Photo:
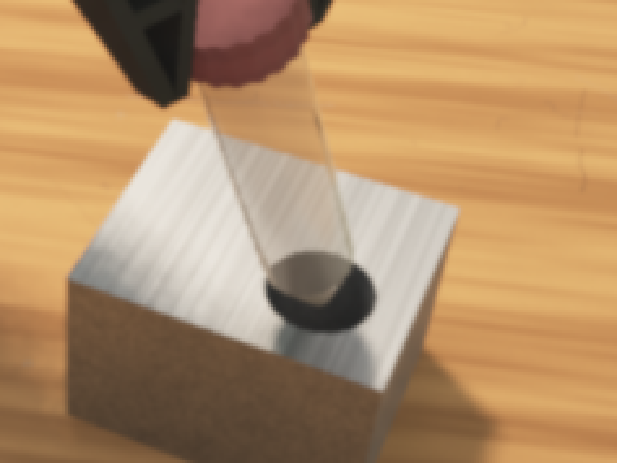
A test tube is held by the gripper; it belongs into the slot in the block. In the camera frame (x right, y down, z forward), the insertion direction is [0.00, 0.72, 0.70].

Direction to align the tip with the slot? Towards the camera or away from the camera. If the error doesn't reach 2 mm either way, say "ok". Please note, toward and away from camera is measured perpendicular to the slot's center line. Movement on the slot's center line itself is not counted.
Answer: ok
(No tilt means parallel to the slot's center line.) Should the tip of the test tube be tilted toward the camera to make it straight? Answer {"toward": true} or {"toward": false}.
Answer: {"toward": true}
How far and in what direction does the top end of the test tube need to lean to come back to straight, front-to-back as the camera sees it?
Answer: 16° away from the camera
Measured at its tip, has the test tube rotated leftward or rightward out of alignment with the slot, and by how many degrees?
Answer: Rightward, 13°
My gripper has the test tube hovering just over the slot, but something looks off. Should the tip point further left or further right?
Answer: Further left.
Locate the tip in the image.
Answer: (319, 295)
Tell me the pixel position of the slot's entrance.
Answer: (320, 290)
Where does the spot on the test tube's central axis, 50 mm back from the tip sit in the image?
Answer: (254, 81)
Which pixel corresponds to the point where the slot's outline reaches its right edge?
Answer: (376, 301)
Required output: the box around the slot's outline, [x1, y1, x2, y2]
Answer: [263, 250, 376, 333]
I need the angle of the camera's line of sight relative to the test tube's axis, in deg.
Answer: 30 deg
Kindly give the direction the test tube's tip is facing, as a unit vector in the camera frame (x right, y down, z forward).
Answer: [0.28, 0.53, 0.80]
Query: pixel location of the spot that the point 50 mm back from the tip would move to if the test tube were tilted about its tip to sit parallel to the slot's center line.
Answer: (372, 1)
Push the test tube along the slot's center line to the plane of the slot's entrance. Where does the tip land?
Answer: (318, 298)
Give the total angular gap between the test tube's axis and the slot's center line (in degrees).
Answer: 21 deg
